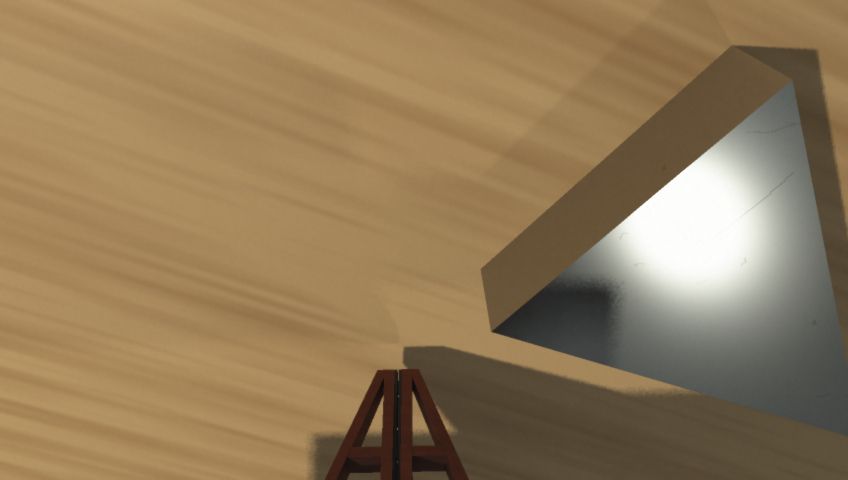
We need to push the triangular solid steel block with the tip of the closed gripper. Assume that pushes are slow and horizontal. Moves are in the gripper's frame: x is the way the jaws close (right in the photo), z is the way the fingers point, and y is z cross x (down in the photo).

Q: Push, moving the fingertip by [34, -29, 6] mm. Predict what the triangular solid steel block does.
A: It slides, and turns clockwise by about 25° (seen from above).
